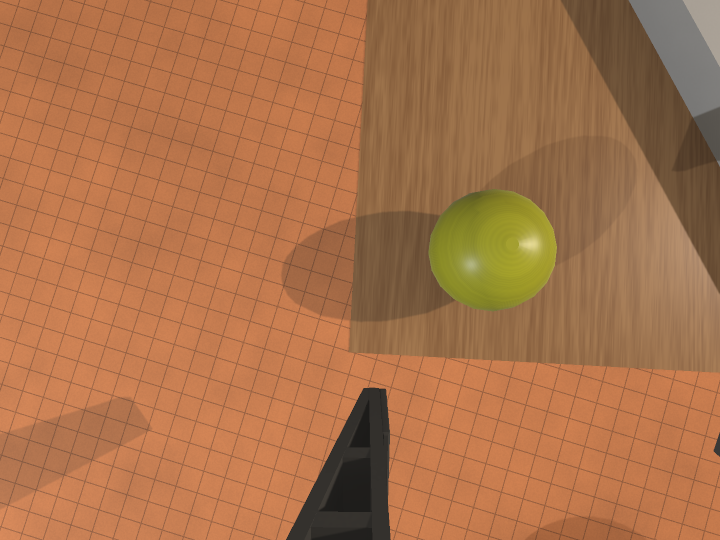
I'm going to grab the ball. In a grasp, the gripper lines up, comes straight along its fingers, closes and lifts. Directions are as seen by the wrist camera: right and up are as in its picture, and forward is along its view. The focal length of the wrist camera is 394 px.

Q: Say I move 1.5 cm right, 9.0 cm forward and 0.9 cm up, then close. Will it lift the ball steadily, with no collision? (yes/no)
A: no

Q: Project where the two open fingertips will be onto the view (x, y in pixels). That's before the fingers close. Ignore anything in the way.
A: (405, 323) and (571, 324)
